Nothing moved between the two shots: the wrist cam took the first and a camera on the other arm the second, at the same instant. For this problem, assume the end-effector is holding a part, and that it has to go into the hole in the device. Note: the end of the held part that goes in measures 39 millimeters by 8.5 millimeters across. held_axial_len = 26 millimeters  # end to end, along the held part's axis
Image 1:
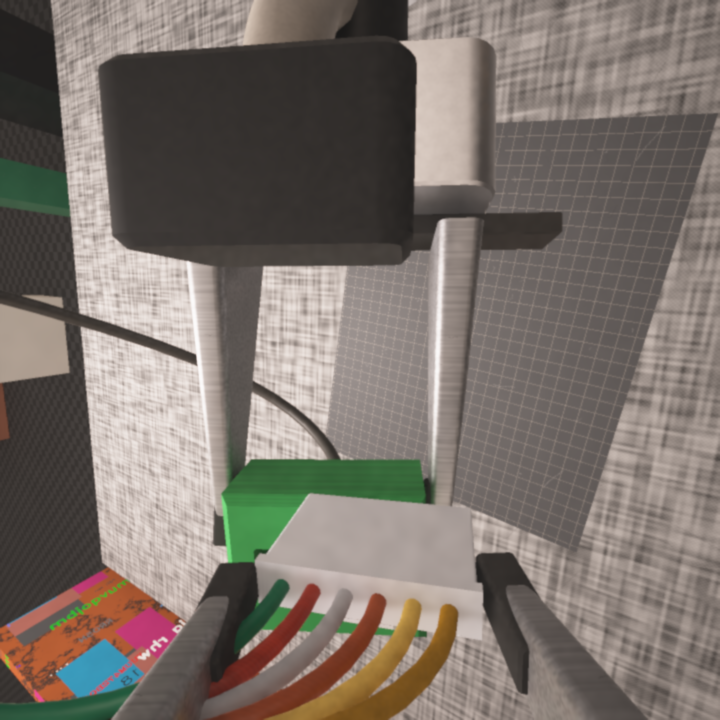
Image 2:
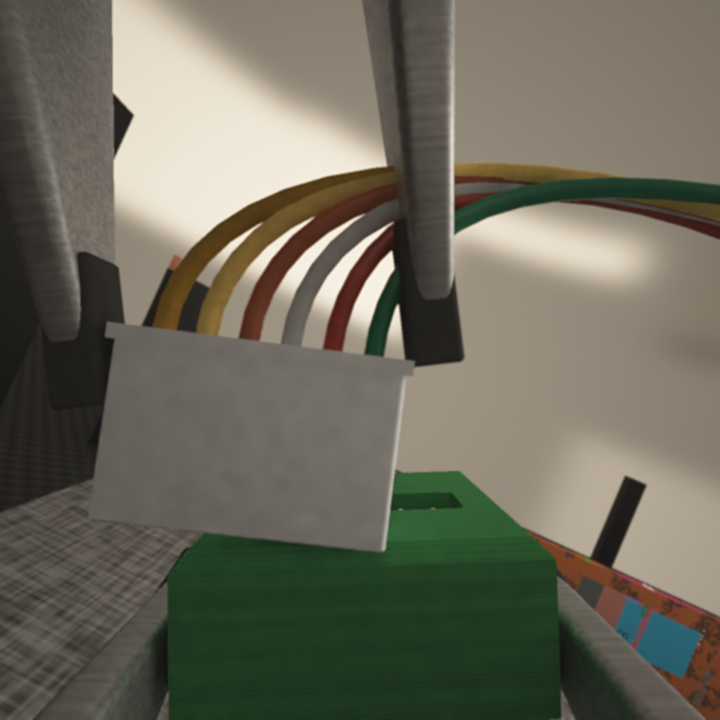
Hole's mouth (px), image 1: (328, 566)
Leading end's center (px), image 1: (386, 516)
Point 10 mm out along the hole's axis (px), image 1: (321, 596)
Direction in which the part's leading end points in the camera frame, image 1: [0.23, -0.18, 0.96]
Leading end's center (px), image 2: (245, 524)
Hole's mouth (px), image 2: (351, 503)
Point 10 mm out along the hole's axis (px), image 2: (350, 448)
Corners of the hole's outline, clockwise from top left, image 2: (249, 498), (451, 492), (464, 507), (237, 515)
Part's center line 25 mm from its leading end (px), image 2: (269, 348)
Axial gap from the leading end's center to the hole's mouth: 0.0030 m
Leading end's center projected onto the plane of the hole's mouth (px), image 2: (245, 546)
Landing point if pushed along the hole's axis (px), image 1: (386, 509)
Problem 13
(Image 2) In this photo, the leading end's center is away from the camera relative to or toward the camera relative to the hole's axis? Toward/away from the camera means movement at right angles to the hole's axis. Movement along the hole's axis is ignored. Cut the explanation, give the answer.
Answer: Toward
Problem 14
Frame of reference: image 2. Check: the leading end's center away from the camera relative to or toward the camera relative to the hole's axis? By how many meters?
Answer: Toward, 0.0144 m
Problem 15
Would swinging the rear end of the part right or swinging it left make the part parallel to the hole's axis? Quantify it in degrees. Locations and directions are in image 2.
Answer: Left, 8°
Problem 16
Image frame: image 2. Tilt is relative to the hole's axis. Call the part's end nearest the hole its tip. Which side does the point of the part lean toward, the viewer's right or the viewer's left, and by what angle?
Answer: The viewer's left, 8°
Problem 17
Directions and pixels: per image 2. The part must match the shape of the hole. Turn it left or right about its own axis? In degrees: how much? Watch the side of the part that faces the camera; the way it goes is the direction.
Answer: 0°
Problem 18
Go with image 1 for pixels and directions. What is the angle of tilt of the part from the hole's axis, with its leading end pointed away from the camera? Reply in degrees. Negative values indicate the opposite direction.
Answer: -2
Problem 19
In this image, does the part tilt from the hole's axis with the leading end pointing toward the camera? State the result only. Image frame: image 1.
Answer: Yes
